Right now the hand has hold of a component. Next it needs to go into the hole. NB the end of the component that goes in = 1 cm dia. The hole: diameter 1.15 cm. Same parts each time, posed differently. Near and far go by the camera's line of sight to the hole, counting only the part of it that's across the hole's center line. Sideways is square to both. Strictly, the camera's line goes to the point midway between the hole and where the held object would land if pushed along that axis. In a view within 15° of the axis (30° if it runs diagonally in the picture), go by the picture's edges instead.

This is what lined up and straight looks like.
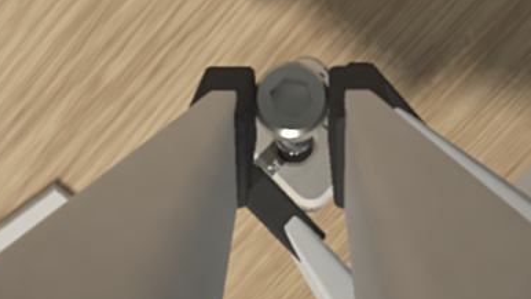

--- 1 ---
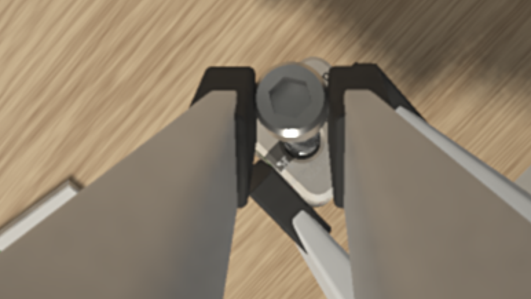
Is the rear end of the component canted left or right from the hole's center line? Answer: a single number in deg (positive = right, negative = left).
-3

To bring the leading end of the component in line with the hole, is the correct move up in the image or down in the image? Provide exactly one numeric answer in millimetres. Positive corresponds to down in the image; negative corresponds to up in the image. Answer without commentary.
-2.2

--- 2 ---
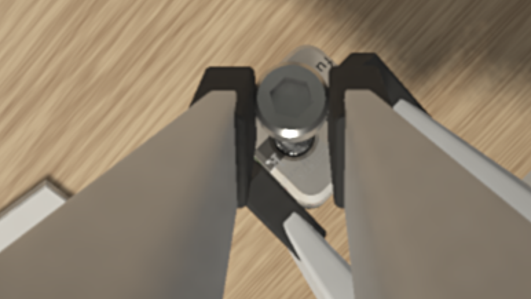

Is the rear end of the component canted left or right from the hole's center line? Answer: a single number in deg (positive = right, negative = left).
0

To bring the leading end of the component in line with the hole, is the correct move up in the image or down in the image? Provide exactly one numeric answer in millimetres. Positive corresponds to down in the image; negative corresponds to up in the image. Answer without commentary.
-0.4

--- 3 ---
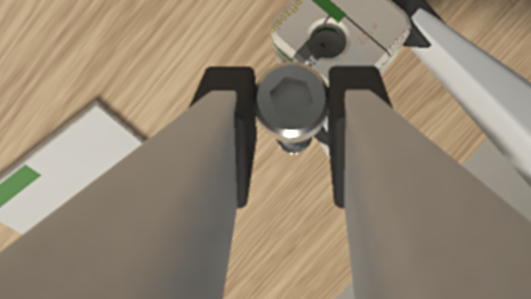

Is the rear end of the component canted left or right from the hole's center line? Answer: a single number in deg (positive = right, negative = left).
0

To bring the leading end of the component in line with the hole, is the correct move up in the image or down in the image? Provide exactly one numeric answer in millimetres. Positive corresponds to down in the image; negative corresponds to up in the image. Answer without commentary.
-31.5

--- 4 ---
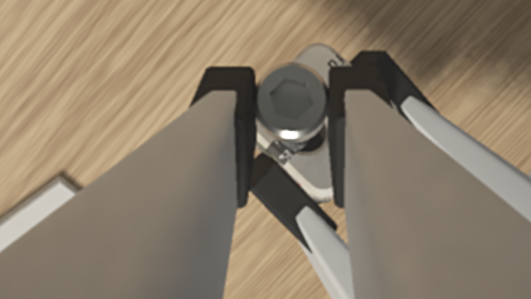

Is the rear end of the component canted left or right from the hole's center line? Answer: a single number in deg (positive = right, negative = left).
1

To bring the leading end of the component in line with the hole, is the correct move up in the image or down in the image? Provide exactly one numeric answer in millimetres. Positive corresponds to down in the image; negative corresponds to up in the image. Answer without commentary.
-1.7

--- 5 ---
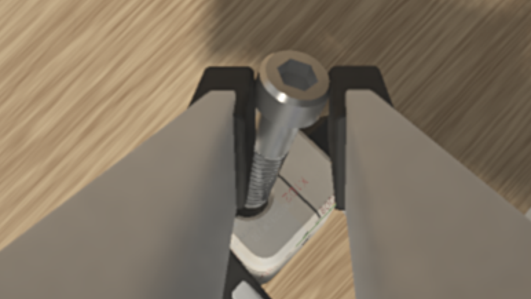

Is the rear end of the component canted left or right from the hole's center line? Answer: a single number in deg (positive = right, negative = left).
7

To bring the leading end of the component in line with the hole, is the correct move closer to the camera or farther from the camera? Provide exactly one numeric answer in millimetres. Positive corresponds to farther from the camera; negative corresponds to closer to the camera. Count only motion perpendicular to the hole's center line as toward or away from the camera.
0.1

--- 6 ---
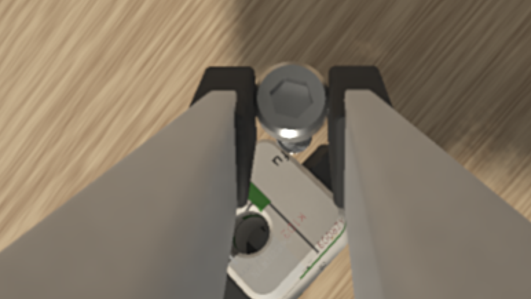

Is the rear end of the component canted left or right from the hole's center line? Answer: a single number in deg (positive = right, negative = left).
7

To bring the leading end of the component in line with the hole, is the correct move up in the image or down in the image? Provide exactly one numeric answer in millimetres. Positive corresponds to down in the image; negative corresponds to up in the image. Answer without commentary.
22.7

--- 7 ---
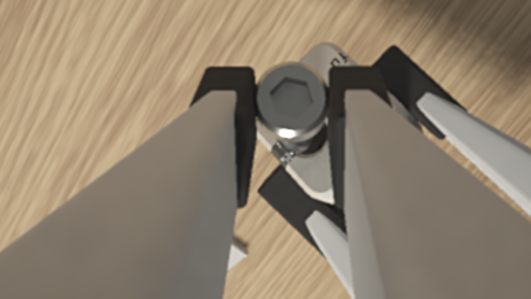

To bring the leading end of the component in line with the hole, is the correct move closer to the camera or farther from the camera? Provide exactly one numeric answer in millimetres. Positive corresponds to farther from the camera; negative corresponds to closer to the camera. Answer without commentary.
-1.4
